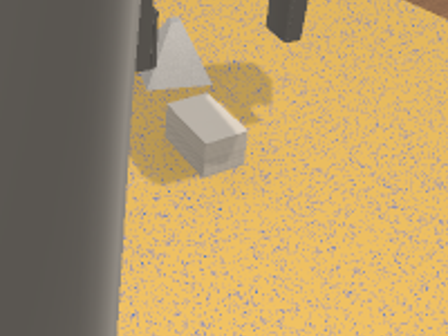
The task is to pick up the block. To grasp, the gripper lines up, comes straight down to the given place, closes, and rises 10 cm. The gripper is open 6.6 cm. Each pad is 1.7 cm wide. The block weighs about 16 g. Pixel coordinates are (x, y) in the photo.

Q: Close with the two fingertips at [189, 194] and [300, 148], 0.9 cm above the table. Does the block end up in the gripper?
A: No
